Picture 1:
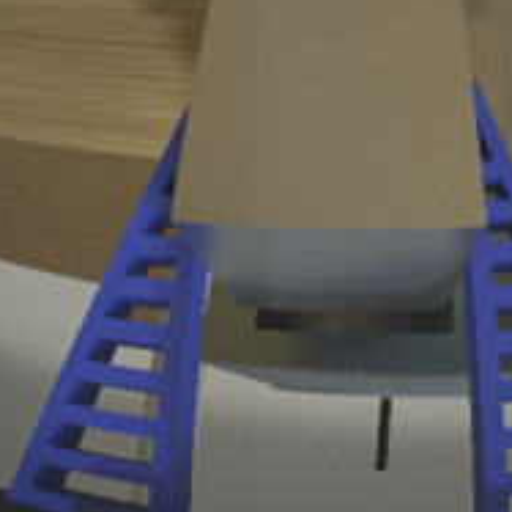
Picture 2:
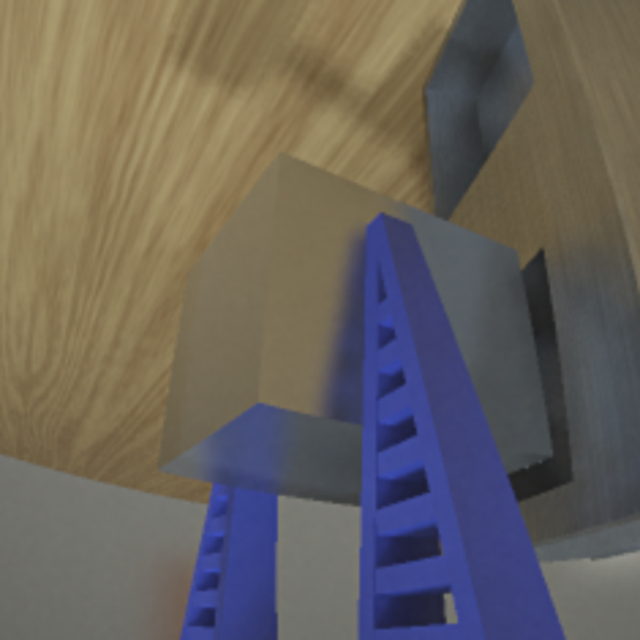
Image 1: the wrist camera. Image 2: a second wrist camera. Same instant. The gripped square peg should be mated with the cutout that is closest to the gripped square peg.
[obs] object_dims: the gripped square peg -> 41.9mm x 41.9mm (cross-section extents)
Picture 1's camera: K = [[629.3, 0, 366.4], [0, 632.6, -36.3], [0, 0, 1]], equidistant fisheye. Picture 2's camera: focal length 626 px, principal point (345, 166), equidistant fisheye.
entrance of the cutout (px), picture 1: (356, 238)
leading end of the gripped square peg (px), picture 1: (342, 218)
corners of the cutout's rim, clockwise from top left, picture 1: (279, 156), (454, 142), (452, 333), (253, 329)
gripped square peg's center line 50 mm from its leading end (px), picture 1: (331, 99)
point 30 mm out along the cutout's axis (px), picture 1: (304, 186)
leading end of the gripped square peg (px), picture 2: (459, 387)
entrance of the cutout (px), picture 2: (502, 397)
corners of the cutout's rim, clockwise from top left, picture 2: (543, 245), (573, 481), (461, 522), (455, 341)
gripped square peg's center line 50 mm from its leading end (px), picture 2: (222, 324)
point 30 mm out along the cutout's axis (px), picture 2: (359, 384)
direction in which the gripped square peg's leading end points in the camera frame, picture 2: [0.85, 0.36, 0.38]
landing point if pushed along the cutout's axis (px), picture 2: (501, 391)
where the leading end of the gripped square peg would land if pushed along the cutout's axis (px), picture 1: (356, 232)
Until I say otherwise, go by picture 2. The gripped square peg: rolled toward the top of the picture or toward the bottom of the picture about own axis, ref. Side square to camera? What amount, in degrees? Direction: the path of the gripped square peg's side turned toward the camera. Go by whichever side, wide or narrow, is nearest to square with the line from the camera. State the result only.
up, 30 degrees
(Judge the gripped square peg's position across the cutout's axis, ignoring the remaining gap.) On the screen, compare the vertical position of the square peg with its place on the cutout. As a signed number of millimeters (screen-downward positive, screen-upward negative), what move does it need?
+1.3 mm
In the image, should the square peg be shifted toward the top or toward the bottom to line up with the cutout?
Toward the bottom
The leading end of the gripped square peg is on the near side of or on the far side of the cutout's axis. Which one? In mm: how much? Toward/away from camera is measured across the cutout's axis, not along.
far side, 0.4 mm
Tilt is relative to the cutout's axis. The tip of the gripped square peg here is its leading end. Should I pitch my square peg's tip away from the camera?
No.
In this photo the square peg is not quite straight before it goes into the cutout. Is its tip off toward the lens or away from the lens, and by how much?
Away from the lens, 17°
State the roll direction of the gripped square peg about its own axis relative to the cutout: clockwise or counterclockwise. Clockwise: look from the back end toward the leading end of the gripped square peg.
counterclockwise
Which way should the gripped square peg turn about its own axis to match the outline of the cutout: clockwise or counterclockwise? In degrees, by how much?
clockwise, 4 degrees
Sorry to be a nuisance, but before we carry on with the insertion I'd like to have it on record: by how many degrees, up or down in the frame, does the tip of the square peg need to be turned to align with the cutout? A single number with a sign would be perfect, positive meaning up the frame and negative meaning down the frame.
+6°
